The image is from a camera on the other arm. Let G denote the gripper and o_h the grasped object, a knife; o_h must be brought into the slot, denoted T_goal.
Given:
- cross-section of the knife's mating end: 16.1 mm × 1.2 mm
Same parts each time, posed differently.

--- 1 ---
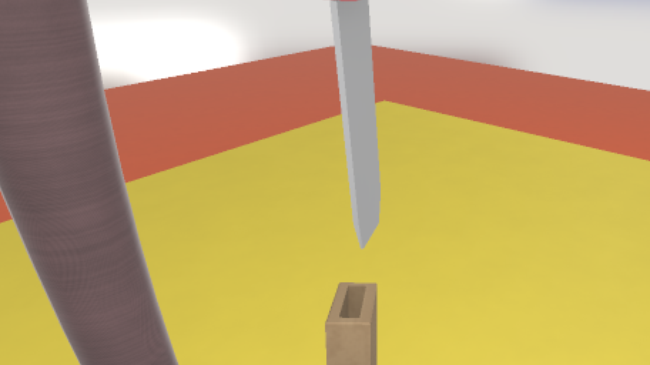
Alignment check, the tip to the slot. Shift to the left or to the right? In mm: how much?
4 mm left
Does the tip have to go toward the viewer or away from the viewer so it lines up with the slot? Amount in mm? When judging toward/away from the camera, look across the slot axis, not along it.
1 mm away

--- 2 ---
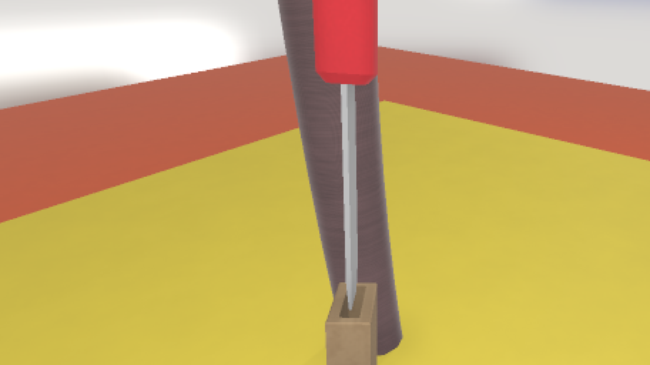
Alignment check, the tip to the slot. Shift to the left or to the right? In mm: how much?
0 mm
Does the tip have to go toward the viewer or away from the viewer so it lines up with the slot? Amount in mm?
0 mm

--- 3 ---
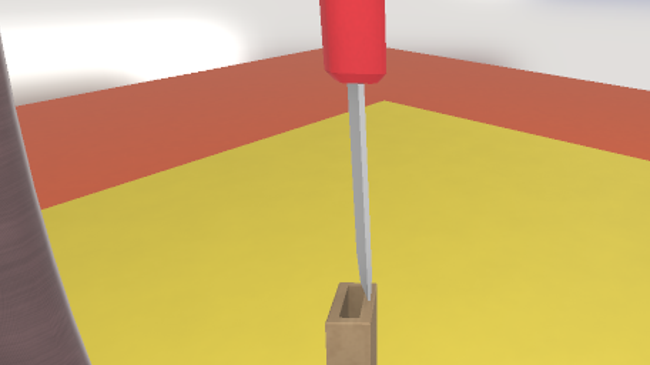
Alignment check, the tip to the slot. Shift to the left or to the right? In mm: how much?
3 mm left
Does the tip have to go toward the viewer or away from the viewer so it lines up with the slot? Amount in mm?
5 mm toward
